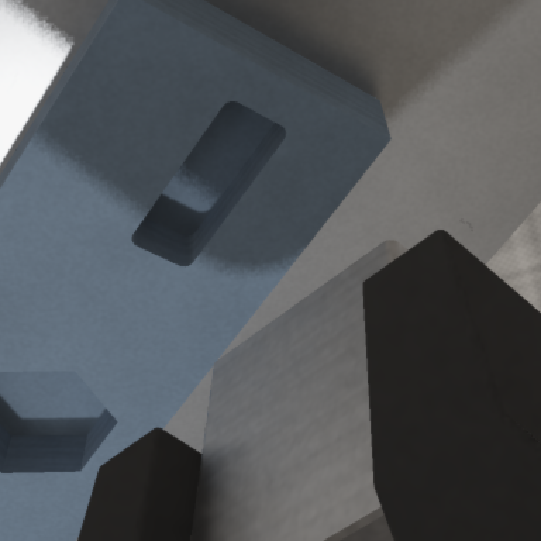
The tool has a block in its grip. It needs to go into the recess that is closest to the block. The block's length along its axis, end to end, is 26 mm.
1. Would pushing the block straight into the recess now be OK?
No. Tilt the block's back end 5 deg right and 5 deg toward the camera, pivoting on its leading end. Twist it 12 deg counterclockwise, as seen from its back end. Shift the block 12.9 mm left and 4.1 mm away from the camera. Then slide it straight in.

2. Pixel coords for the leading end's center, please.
(326, 323)

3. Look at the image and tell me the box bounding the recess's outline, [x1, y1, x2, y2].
[127, 97, 290, 269]

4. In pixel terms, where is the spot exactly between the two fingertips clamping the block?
(313, 401)

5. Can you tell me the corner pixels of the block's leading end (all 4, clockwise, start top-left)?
(209, 363), (391, 233), (450, 282), (269, 403)

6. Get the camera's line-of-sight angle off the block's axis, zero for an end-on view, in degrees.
47 deg

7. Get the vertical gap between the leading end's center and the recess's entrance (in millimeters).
31.2 mm

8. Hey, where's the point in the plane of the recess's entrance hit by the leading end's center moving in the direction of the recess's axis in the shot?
(305, 156)

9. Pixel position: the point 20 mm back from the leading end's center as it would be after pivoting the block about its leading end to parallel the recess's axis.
(348, 499)

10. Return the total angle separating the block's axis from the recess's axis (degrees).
7 deg
